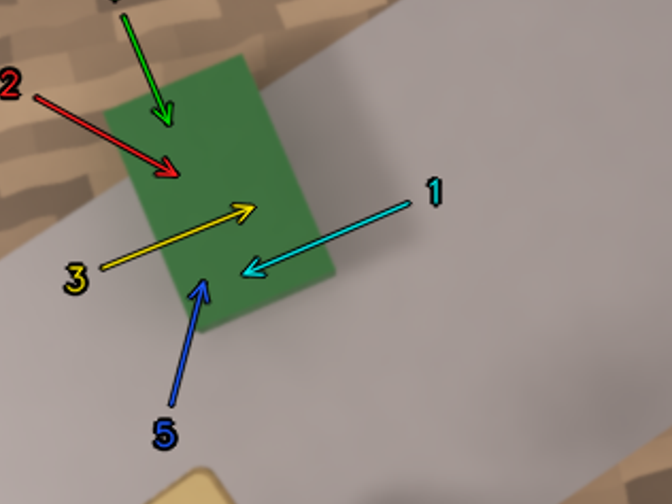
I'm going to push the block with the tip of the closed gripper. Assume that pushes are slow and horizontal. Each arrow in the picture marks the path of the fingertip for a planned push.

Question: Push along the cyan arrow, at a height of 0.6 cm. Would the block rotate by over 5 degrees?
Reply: Yes
